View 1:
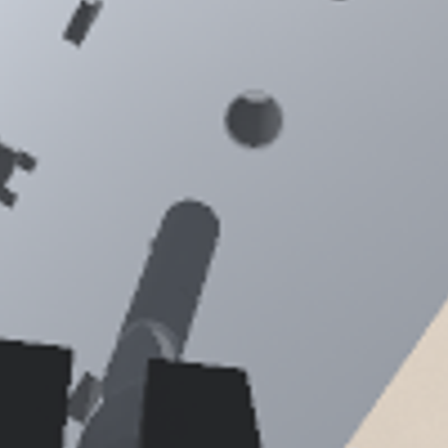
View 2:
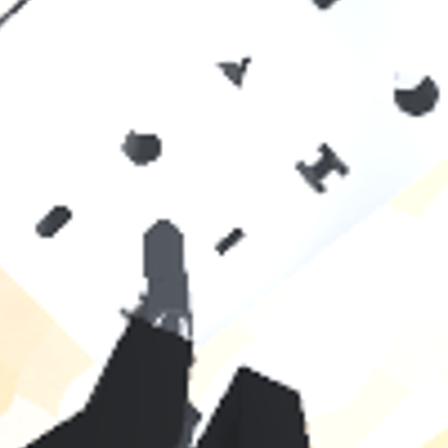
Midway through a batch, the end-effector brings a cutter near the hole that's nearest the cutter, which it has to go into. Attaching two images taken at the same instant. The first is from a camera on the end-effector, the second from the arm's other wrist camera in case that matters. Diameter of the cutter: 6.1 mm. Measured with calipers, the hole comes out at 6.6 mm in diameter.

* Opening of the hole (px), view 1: (254, 121)
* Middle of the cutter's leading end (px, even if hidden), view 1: (191, 226)
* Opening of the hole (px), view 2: (142, 146)
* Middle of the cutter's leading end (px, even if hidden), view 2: (162, 237)
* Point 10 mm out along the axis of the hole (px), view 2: (138, 163)
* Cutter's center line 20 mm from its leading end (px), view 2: (166, 289)
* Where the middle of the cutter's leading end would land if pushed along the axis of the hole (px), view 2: (171, 161)
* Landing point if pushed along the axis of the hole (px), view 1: (206, 112)

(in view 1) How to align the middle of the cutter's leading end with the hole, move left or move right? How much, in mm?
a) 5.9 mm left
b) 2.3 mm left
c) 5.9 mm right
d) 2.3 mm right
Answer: c

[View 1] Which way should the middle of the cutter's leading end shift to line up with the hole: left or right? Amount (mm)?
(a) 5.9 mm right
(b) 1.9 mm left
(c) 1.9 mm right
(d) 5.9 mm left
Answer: a

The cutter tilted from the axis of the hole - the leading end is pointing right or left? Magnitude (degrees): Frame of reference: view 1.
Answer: 4° right

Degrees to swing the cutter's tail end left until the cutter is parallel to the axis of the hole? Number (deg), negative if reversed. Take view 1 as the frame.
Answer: -4

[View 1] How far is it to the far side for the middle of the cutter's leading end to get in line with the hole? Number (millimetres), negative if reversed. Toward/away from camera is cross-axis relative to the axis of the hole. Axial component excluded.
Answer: +0.5

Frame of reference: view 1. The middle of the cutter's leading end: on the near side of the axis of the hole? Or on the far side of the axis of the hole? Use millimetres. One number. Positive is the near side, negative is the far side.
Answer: +0.5
